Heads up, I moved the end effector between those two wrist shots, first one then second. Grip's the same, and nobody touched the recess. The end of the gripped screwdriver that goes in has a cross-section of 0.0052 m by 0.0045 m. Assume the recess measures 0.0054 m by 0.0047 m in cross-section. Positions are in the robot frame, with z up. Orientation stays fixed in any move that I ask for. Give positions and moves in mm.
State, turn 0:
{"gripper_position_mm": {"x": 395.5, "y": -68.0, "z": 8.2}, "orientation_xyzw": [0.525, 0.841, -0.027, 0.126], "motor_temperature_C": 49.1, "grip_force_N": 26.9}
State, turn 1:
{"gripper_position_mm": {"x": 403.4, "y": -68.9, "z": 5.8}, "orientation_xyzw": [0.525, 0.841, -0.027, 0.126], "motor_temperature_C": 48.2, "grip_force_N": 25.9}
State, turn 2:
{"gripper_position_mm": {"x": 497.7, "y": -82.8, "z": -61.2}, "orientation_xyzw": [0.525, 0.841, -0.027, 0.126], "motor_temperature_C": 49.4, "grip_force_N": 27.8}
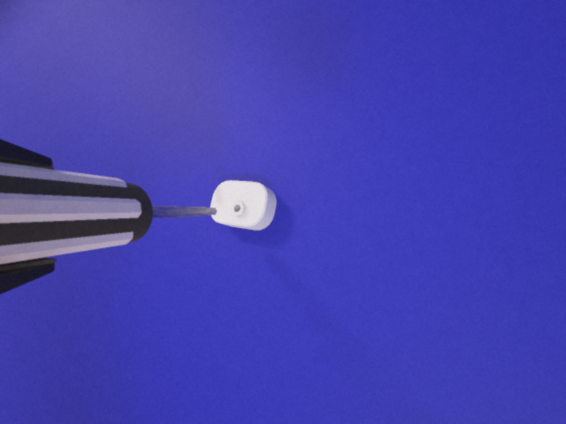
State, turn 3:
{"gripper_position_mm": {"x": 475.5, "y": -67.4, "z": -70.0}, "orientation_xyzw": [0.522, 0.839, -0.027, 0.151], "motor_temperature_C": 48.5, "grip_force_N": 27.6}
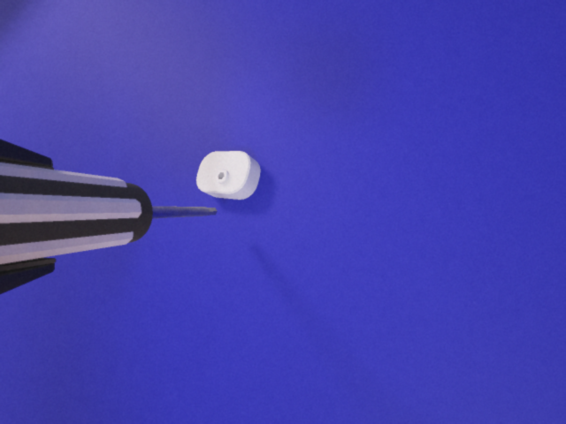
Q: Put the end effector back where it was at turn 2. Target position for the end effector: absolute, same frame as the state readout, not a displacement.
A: {"x": 497.7, "y": -82.8, "z": -61.2}
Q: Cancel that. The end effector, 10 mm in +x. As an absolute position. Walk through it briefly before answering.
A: Now at {"x": 475.5, "y": -67.4, "z": -70.0}
Move by {"x": 10.0, "y": 0.0, "z": 0.0}
x: 475.5 + 10.0 = 485.5
y: -67.4 + 0.0 = -67.4
z: -70.0 + 0.0 = -70.0
Final answer: {"x": 485.5, "y": -67.4, "z": -70.0}
